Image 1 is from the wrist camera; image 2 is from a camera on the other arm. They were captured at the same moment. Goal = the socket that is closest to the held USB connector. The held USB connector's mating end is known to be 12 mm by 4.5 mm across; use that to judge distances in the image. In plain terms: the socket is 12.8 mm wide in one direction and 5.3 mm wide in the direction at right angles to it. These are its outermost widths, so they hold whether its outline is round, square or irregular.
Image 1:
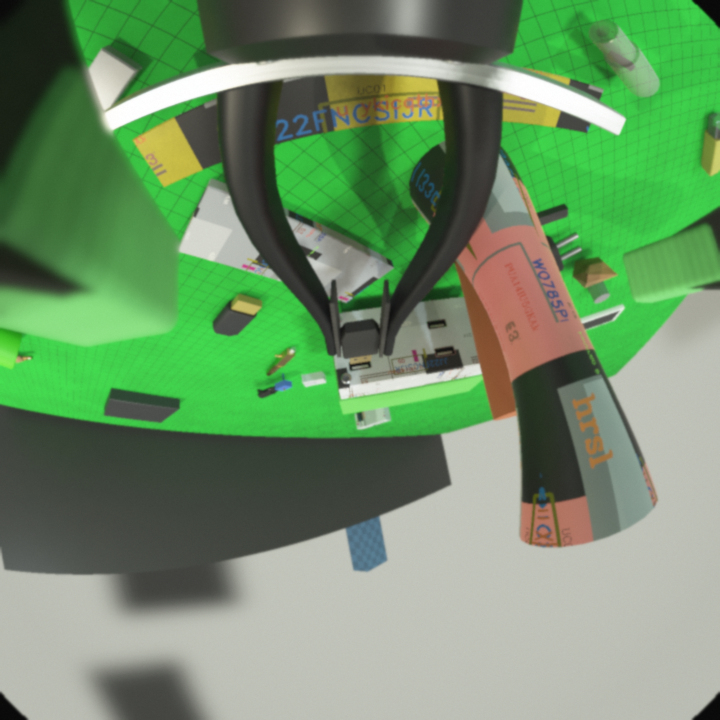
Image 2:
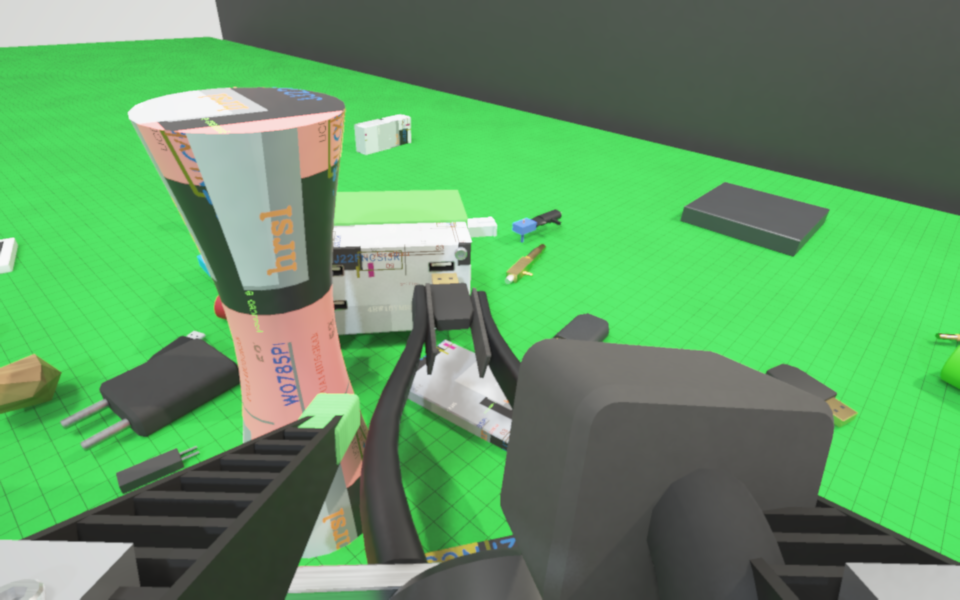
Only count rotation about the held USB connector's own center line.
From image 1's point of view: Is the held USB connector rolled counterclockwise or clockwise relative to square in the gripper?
Counterclockwise

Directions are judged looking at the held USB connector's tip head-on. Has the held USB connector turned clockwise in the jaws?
Yes

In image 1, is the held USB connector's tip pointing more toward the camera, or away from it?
Away
